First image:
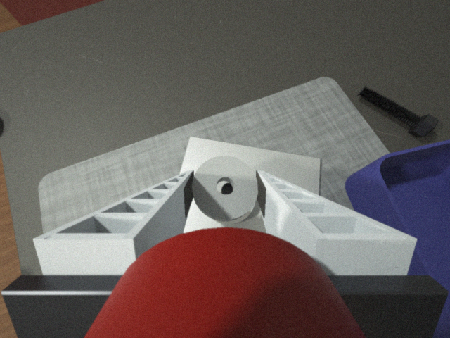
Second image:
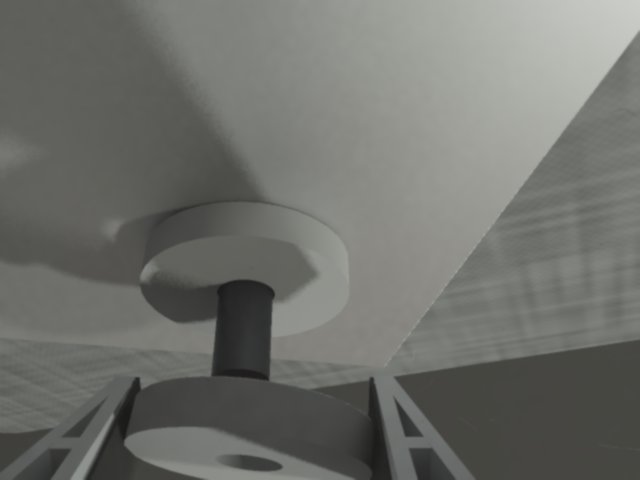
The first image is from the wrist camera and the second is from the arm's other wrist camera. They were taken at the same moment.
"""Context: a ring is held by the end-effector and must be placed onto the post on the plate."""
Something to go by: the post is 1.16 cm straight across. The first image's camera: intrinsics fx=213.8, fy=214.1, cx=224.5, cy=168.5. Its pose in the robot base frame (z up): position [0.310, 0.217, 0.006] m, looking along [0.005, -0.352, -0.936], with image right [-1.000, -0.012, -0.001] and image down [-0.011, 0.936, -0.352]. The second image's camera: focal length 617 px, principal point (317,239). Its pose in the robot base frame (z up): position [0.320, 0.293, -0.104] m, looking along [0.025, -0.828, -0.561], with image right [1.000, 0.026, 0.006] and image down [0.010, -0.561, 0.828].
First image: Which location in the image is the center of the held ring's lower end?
(224,189)
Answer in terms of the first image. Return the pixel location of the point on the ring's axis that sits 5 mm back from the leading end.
(225,187)
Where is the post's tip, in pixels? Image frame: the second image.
(240,380)
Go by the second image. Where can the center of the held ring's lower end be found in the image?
(255,418)
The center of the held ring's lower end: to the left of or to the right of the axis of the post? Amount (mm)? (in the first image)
left, 3.6 mm
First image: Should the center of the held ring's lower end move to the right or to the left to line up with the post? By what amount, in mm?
right, 3.6 mm
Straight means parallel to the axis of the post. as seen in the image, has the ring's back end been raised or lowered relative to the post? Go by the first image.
it's been raised.
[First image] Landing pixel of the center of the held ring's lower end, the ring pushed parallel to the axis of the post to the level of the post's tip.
(224,192)
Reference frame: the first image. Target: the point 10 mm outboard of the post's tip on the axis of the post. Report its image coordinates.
(229,186)
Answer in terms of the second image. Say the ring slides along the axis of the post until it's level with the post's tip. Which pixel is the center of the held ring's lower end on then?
(257,376)
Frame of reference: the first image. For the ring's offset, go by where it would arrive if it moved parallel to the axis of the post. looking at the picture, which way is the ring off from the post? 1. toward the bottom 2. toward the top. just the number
1
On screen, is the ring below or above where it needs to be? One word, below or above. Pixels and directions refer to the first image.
below
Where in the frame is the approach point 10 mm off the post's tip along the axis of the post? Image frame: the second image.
(236,430)
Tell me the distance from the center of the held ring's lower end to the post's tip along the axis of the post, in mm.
8.2 mm
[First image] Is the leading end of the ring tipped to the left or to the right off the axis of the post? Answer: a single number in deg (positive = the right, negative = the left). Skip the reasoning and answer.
-5.9
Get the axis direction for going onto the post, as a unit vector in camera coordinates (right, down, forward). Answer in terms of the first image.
[0.00, 0.35, 0.94]
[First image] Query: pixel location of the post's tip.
(229,190)
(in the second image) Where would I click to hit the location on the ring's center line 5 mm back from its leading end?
(251,445)
